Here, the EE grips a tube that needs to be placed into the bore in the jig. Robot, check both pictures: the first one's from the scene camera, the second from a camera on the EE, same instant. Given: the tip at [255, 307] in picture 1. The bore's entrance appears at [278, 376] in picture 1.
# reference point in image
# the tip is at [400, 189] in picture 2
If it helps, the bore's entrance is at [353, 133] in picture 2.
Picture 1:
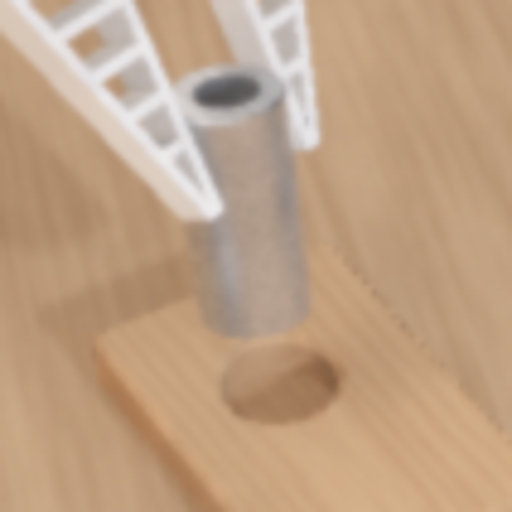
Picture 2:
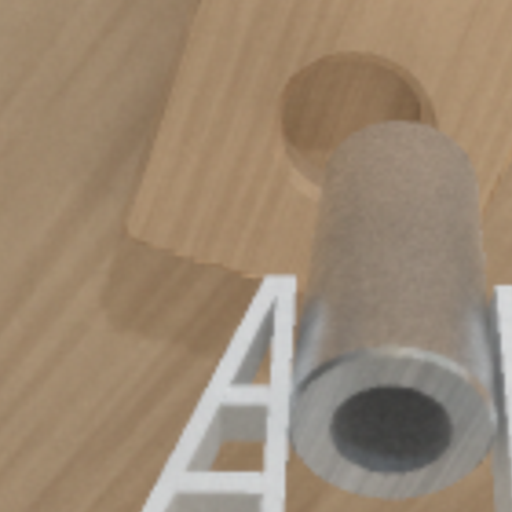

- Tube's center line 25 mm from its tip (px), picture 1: [241, 207]
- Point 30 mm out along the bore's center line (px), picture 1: [274, 276]
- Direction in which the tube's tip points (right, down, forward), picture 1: [0.07, 0.79, 0.60]
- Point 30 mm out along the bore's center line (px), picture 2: [358, 199]
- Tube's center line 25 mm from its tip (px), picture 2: [396, 286]
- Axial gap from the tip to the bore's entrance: 26.0 mm
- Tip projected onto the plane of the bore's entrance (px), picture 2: [390, 133]
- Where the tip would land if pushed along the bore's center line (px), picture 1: [260, 393]
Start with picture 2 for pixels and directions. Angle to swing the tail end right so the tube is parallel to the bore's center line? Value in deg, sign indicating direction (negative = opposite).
+6
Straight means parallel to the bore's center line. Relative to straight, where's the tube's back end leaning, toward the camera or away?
It's leaning away from the camera.
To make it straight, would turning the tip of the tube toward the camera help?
No
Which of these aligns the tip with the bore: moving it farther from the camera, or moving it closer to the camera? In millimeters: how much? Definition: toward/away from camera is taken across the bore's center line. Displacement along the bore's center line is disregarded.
0.9 mm closer
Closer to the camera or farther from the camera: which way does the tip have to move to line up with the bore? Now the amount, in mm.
0.9 mm closer
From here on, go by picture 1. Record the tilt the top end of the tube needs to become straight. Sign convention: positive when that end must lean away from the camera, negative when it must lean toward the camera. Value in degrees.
-10°
